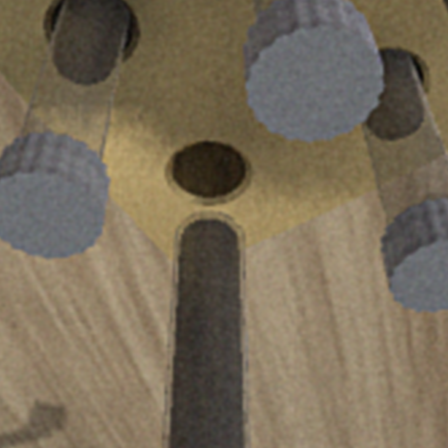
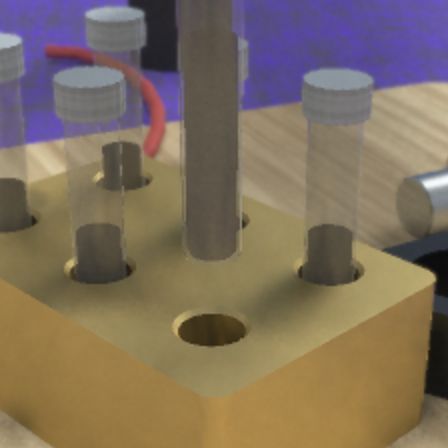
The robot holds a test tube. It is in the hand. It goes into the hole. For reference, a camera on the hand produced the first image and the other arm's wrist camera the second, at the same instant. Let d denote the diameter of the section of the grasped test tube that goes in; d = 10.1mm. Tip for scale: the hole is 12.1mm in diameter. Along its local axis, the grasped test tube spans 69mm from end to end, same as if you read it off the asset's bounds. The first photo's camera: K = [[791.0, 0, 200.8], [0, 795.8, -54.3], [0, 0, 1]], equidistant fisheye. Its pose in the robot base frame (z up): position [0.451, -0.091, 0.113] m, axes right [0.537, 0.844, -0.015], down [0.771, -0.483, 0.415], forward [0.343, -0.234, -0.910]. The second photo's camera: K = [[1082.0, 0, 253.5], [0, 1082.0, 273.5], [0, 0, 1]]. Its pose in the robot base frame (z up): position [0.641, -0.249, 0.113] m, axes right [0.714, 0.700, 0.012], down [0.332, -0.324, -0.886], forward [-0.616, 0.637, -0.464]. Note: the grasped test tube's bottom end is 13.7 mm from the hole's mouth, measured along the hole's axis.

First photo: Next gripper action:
It's lined up and straight, so push it straight in.
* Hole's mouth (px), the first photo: (208,174)
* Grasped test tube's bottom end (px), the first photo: (209,233)
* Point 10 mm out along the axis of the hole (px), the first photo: (208,217)
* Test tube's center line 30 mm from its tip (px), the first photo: (207,405)
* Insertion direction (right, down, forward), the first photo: [0.02, -0.41, 0.91]
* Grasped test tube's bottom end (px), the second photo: (212,255)
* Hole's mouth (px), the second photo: (211,325)
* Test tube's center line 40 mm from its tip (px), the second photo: (210,22)
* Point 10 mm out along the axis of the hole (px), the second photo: (211,275)
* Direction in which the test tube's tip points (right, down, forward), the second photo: [-0.01, 0.89, 0.46]
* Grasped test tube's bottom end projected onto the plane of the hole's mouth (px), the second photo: (212,324)
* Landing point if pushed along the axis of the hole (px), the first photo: (210,172)
